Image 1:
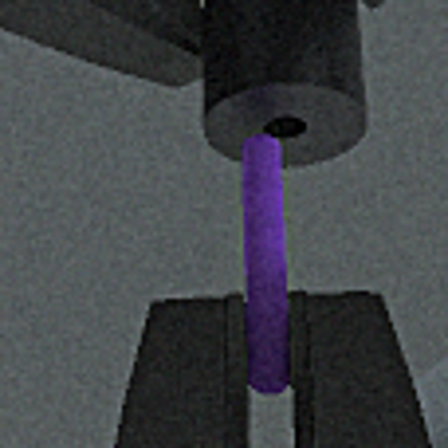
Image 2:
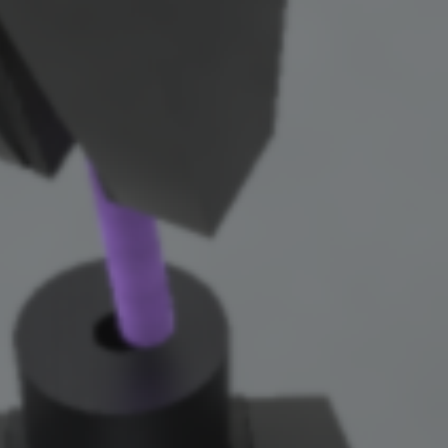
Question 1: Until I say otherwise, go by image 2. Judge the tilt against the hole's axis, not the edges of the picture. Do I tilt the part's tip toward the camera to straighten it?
Yes.
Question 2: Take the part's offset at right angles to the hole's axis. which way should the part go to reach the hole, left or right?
left
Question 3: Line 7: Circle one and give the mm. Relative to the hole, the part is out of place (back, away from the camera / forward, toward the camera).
Forward, toward the camera, 1.5 mm
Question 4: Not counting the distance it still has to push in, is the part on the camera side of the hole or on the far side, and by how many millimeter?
On the camera side, 1.5 mm.
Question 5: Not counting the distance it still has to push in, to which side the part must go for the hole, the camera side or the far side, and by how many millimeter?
To the far side, 1.5 mm.
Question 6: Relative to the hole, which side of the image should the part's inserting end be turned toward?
Left
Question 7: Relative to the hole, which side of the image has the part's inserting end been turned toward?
Right
